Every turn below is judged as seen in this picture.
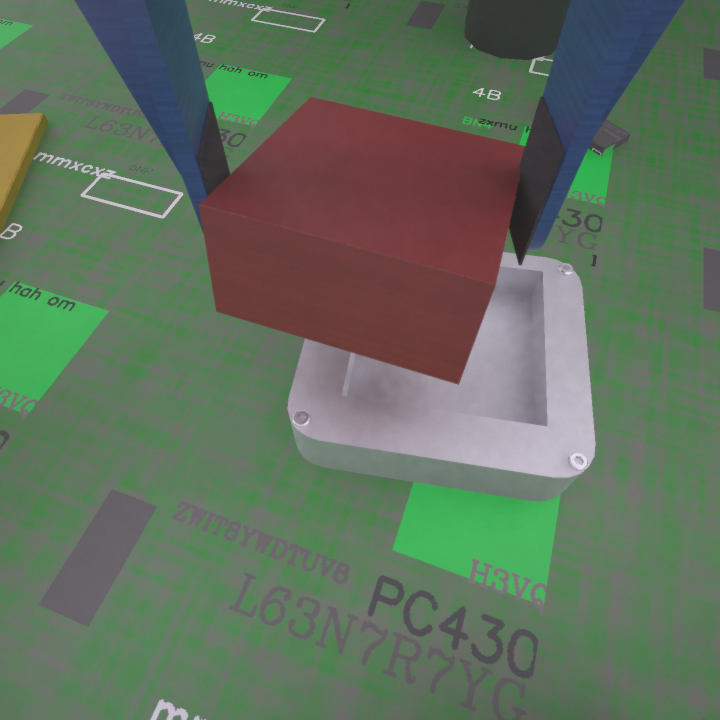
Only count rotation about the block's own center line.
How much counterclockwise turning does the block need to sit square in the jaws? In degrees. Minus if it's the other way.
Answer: 20
